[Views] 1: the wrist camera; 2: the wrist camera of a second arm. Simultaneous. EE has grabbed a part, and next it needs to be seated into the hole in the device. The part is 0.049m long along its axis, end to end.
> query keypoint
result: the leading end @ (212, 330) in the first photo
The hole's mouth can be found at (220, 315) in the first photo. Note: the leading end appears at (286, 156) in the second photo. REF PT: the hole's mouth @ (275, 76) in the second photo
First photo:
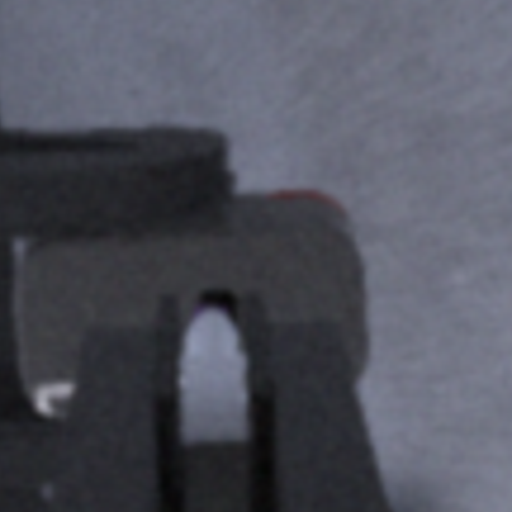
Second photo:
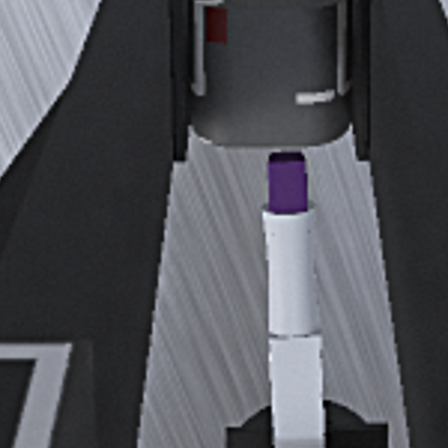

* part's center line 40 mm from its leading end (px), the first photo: (215, 447)
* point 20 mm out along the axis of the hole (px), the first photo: (222, 373)
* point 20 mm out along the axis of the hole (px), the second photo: (276, 229)
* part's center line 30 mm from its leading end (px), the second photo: (296, 374)
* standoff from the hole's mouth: 9.9 mm
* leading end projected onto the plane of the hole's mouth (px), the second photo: (285, 79)
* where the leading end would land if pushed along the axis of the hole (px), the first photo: (211, 303)

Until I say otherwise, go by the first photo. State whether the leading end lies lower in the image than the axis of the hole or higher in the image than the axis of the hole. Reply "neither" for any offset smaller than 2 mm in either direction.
neither

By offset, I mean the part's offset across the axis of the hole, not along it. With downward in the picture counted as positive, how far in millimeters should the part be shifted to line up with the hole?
+1.1 mm

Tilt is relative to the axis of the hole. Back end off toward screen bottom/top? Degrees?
Toward screen top, 2°

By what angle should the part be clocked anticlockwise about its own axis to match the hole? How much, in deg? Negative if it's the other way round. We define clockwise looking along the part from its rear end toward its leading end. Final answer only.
2

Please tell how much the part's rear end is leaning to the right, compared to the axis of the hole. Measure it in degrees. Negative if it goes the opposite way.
0

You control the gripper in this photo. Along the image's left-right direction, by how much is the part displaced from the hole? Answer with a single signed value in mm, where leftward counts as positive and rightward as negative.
+0.8 mm

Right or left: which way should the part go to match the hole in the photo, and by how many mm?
Right, 0.8 mm

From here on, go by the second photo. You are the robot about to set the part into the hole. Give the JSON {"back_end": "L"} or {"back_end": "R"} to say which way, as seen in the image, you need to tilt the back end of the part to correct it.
{"back_end": "L"}

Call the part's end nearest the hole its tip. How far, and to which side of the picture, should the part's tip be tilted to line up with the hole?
2° to the right
